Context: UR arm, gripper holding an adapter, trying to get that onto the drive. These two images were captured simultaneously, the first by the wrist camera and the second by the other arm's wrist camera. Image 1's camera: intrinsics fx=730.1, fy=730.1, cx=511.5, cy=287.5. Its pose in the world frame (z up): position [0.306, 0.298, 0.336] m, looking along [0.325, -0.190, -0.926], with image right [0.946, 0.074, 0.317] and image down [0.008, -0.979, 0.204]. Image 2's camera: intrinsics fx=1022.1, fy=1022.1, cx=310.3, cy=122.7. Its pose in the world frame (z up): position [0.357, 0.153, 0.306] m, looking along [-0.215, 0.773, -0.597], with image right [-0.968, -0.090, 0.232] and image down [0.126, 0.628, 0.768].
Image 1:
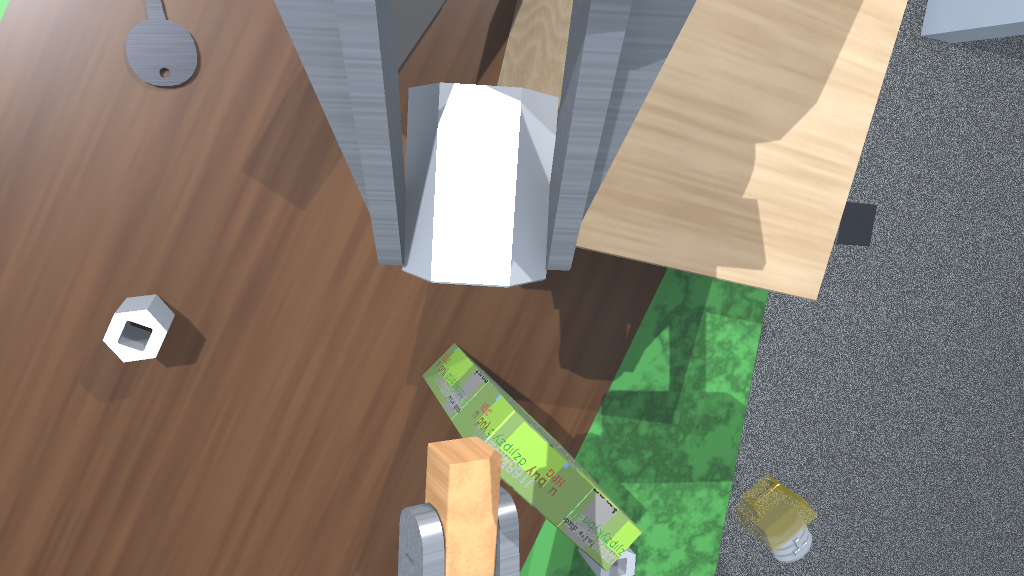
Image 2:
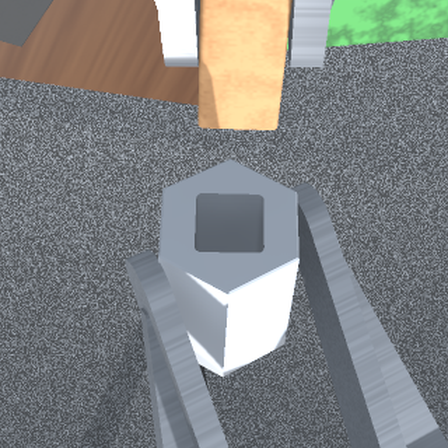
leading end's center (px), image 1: [473, 275]
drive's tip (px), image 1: [464, 449]
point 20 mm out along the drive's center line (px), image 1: [470, 331]
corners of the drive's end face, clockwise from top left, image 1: [426, 443], [476, 436], [503, 456], [450, 464]
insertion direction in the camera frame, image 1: [-0.06, 0.99, 0.16]
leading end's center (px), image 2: [229, 222]
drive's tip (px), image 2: [238, 98]
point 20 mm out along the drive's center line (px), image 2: [232, 188]
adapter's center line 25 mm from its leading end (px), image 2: [224, 302]
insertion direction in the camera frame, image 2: [0.10, -0.60, -0.79]
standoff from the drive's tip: 2.91 cm
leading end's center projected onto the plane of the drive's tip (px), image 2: [238, 97]
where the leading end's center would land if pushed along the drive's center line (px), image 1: [464, 449]
